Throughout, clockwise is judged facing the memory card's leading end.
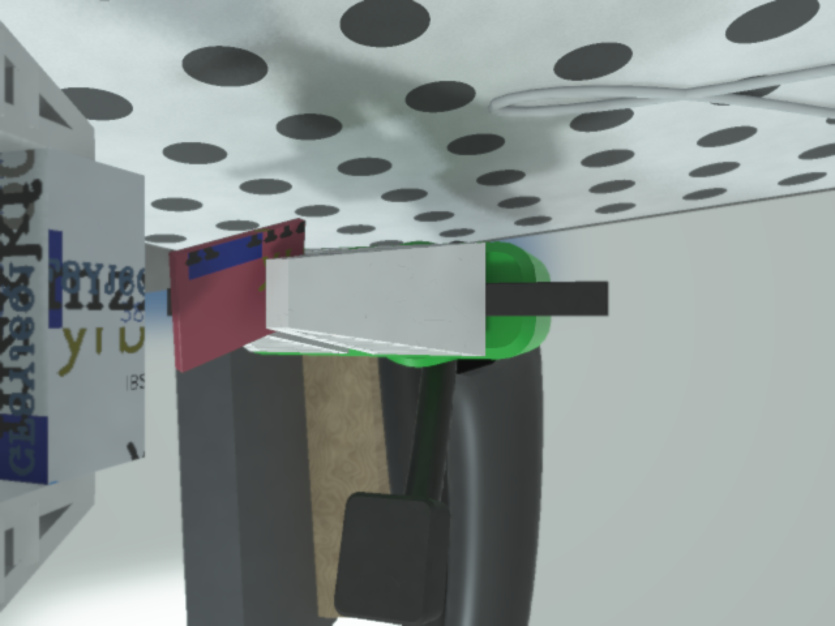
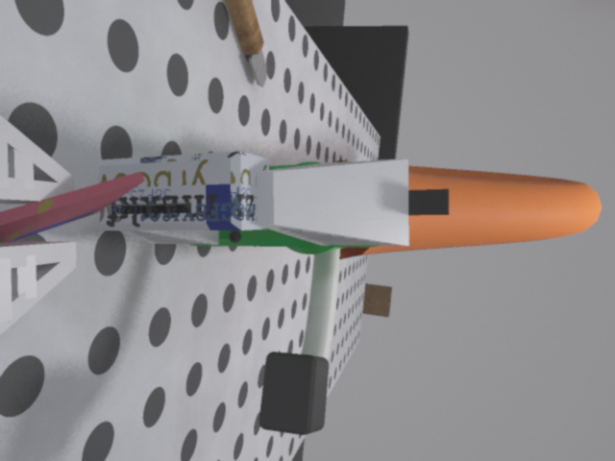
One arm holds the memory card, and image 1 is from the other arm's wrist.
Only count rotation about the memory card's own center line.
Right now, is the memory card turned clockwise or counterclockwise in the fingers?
clockwise
